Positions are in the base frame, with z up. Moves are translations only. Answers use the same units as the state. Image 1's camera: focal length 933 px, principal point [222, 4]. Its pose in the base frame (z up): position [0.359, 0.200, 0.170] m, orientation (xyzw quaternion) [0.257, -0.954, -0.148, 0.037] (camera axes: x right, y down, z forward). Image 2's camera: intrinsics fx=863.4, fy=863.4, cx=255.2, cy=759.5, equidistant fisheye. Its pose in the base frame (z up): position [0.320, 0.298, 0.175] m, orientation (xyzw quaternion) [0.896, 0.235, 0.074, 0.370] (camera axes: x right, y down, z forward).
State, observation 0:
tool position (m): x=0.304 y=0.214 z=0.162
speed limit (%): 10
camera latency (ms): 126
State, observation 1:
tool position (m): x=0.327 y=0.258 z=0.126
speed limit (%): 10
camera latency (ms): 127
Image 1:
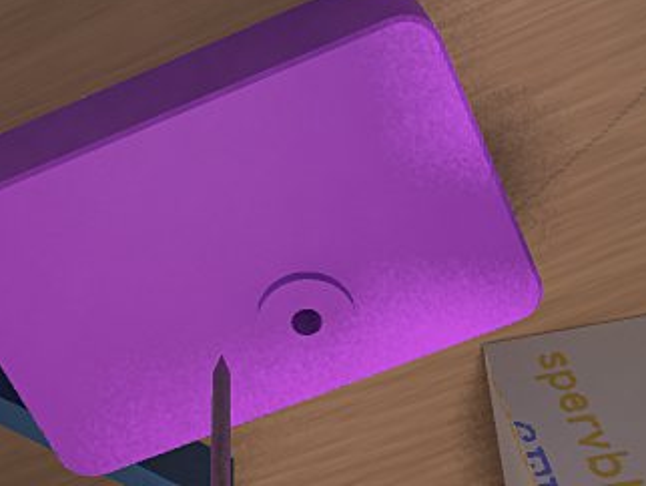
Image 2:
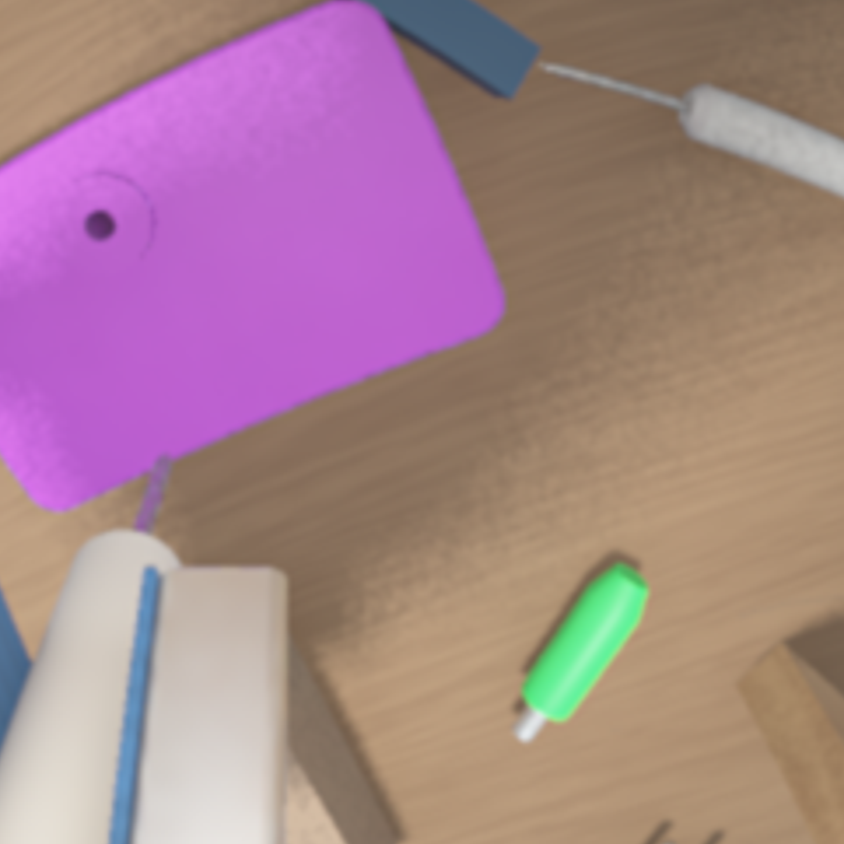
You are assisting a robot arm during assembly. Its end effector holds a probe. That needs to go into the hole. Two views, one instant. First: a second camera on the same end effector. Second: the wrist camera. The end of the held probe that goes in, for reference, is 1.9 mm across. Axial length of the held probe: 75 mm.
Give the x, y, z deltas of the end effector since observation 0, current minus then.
x=0.023 y=0.044 z=-0.036
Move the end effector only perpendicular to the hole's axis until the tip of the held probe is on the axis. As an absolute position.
x=0.306 y=0.270 z=0.126
